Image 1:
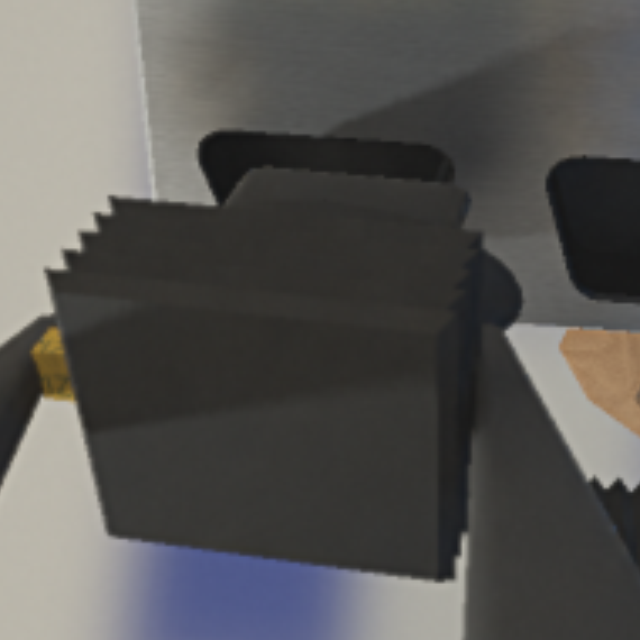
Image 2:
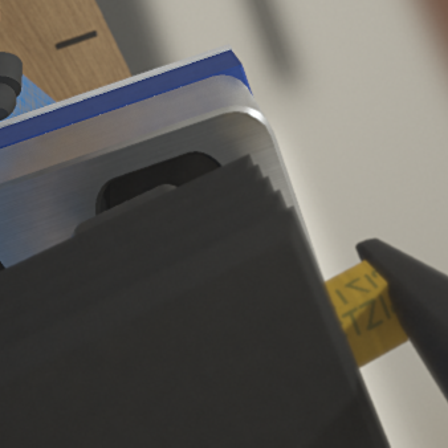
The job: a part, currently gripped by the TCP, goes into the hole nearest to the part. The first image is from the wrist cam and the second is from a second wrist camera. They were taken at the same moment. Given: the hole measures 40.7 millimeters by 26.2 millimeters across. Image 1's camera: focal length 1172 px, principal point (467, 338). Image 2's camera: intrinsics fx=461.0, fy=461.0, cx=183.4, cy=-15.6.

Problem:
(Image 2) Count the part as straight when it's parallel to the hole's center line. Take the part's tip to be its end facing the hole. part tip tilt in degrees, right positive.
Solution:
-7

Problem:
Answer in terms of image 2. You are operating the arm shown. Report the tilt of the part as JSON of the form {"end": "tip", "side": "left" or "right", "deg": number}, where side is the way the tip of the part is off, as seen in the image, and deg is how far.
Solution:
{"end": "tip", "side": "left", "deg": 7}

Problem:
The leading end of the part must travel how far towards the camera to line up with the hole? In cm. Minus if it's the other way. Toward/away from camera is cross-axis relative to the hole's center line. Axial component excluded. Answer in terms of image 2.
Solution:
0.30

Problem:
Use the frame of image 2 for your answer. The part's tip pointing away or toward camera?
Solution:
away

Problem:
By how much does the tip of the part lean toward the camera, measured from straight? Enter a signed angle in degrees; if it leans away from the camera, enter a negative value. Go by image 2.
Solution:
-3°

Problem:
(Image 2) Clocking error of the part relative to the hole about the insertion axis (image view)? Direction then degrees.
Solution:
CCW 3 deg

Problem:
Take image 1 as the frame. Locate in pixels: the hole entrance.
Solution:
(326, 212)

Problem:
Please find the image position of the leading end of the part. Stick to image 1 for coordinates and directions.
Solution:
(361, 234)

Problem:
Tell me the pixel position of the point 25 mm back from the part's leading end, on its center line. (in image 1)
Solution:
(319, 318)

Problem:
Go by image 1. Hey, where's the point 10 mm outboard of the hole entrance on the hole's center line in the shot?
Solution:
(318, 242)

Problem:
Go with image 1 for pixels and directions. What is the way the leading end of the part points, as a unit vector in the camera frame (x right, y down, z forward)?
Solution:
[0.17, -0.57, 0.80]

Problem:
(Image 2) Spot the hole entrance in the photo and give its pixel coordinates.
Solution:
(170, 222)

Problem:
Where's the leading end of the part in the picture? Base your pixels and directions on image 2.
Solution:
(141, 248)

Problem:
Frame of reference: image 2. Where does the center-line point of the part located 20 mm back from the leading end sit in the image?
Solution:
(146, 307)

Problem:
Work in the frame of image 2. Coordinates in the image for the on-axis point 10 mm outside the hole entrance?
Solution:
(169, 246)

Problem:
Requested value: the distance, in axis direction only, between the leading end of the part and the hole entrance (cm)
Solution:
0.66

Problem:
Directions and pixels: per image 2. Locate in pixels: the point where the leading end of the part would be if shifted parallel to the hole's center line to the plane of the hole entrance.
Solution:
(144, 232)

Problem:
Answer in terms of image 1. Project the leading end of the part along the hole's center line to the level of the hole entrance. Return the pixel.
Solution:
(365, 213)
